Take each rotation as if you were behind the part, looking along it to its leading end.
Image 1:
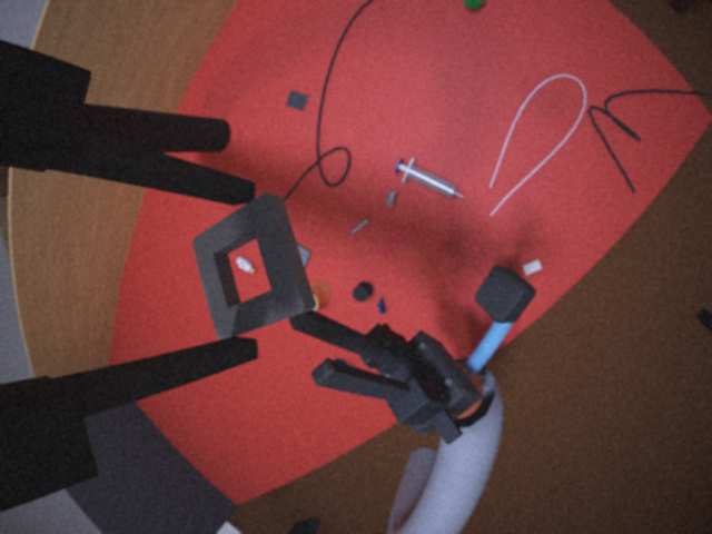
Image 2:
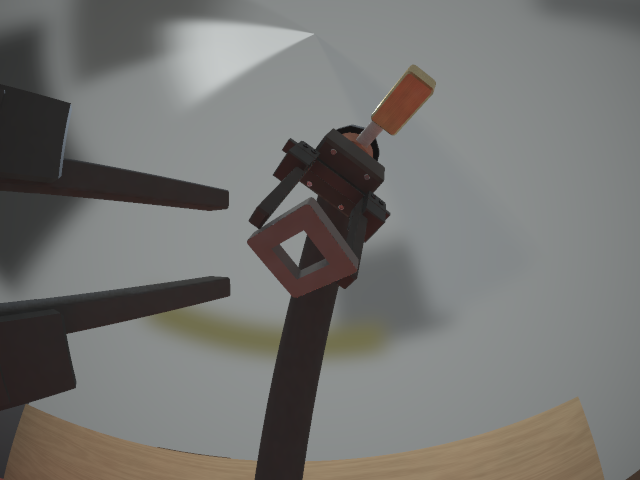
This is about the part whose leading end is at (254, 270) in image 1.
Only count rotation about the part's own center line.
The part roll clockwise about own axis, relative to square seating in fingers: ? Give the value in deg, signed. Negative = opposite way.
-19
